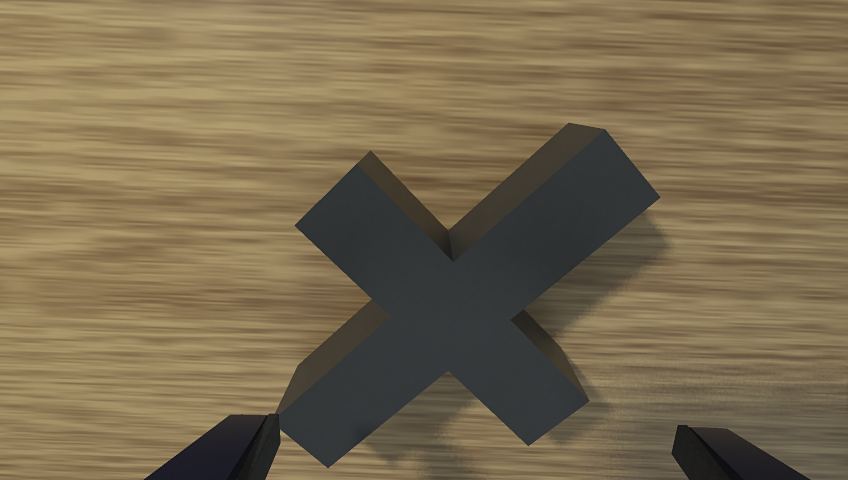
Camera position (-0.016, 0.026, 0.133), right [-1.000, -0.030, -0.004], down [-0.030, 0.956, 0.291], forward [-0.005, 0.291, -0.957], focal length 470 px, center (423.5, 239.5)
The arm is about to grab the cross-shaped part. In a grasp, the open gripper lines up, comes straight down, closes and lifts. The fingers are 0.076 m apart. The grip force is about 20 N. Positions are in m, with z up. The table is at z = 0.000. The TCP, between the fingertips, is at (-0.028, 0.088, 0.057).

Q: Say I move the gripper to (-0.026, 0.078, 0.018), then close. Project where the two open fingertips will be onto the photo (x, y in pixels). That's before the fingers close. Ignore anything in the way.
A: (313, 296) and (599, 305)

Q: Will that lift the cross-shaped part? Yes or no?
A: Yes

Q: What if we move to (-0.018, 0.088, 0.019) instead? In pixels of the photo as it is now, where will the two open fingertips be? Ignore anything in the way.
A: (285, 331) and (565, 339)

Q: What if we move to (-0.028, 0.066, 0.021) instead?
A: (317, 259) and (617, 268)
